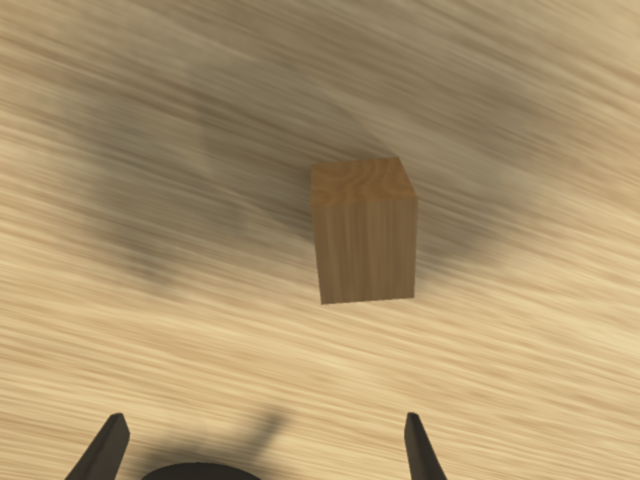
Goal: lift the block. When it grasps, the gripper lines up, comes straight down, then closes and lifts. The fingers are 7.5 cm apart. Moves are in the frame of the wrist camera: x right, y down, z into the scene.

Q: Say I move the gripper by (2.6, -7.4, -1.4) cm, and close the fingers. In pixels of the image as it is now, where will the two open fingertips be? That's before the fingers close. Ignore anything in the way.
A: (208, 135) and (524, 137)

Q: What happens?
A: The fingers miss it, and close on air.
